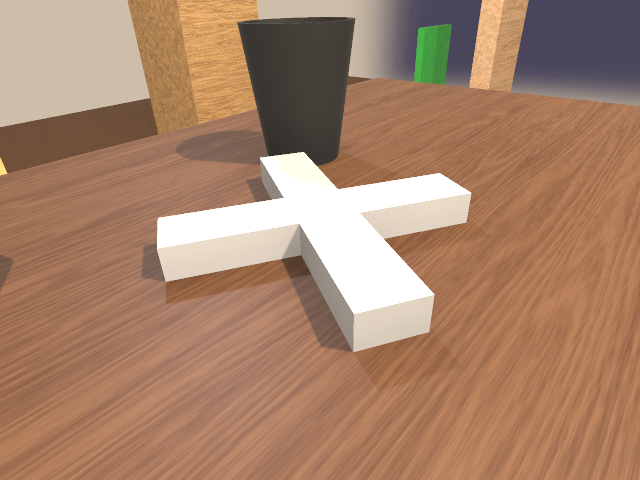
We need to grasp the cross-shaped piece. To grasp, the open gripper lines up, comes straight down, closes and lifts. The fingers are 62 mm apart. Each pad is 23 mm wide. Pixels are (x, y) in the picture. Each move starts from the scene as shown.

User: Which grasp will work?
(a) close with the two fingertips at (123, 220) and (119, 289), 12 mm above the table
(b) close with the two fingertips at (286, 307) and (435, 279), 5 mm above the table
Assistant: (b)

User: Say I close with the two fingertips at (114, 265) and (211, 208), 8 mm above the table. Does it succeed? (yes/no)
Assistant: no

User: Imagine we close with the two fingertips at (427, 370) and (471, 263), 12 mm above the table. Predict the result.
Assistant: A finger catches its edge, and pushes it aside.

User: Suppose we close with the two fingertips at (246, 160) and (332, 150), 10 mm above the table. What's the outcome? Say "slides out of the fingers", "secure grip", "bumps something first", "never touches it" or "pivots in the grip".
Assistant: bumps something first

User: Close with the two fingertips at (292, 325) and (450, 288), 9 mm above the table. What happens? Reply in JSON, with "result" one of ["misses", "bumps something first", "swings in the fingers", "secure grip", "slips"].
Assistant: {"result": "secure grip"}

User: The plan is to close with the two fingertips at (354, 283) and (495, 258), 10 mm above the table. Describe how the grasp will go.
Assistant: A finger hits the cross-shaped piece on the way in.
